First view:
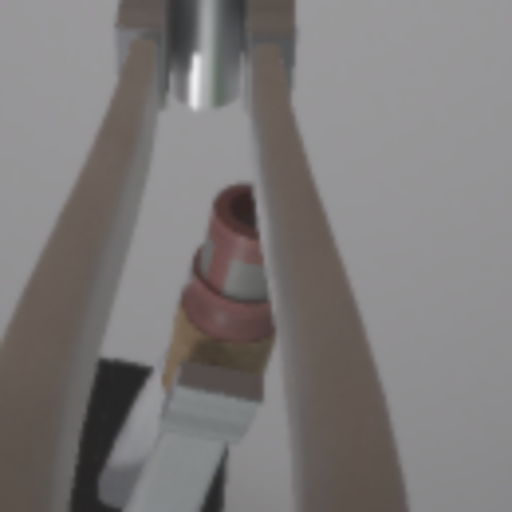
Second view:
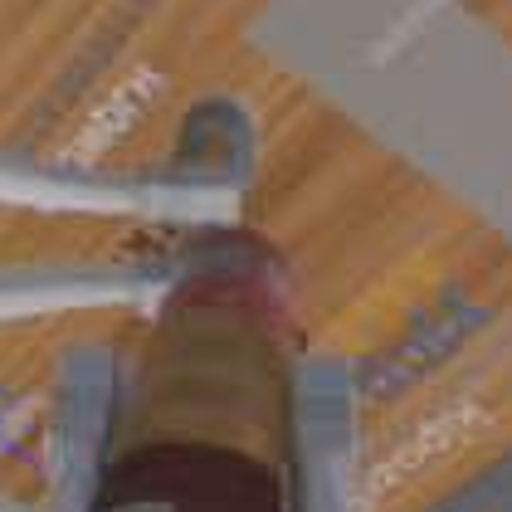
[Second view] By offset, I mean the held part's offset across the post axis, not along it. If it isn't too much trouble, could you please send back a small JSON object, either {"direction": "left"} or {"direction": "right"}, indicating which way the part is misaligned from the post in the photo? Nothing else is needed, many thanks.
{"direction": "right"}

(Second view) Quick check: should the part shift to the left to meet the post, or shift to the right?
It should shift to the left.

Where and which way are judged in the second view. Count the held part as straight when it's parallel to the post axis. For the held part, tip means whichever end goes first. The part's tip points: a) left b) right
b

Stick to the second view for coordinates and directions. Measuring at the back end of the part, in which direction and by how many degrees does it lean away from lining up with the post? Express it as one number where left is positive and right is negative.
+4°

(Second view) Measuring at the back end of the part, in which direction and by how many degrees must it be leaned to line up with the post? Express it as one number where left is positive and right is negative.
-4°

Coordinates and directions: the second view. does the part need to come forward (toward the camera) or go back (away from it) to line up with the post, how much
back, 9.9 mm

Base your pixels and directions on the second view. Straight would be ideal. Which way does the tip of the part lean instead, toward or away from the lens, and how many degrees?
Toward the lens, 9°
